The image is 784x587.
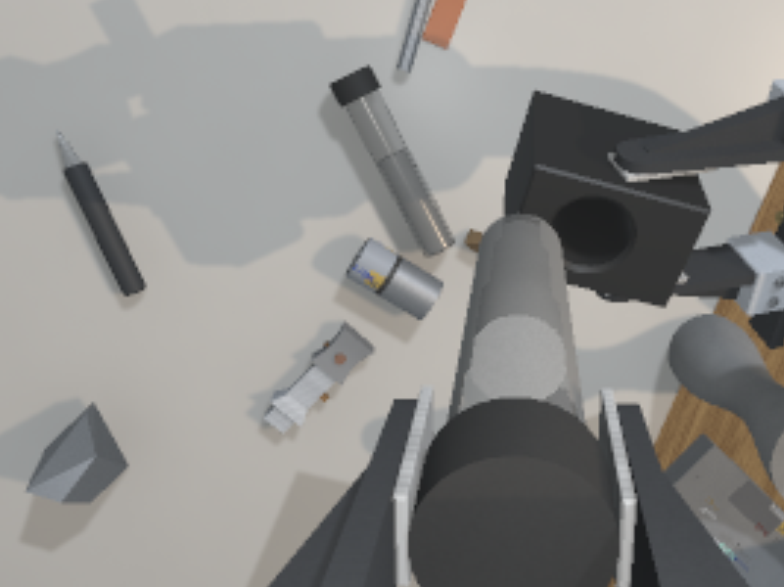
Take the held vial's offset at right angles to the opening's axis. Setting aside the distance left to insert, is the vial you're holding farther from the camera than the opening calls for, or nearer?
Nearer
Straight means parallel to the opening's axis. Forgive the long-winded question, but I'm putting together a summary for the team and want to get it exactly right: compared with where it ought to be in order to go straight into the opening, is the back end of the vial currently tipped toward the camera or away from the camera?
Toward
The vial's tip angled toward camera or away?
away
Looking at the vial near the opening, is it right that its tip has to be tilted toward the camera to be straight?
Yes
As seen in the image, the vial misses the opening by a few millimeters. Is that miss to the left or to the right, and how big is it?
To the left, 18.2 mm
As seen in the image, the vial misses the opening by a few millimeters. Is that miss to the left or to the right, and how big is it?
To the left, 18.2 mm
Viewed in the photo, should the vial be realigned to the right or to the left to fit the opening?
Right
